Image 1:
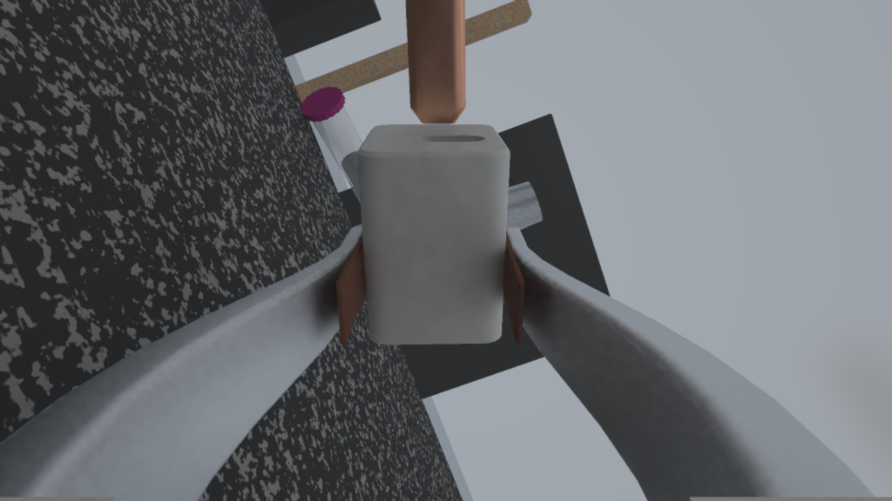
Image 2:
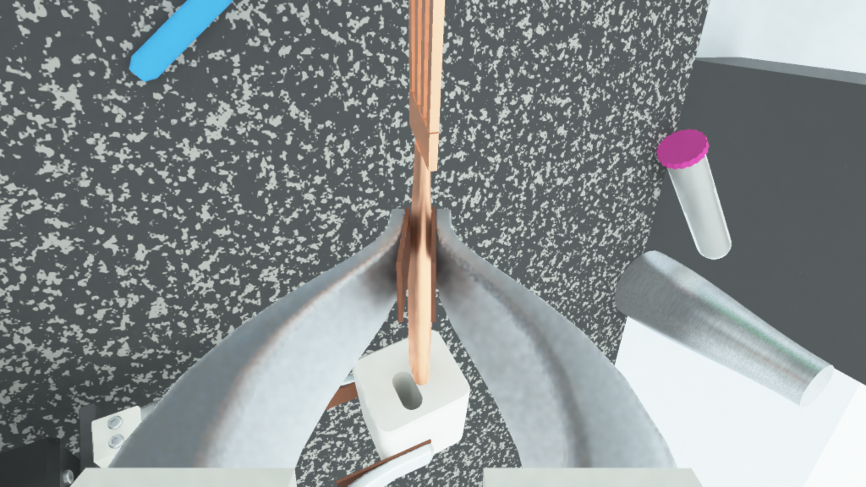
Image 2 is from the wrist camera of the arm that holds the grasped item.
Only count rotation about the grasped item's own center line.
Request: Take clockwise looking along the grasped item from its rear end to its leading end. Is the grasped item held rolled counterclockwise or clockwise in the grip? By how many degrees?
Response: 15 degrees counterclockwise
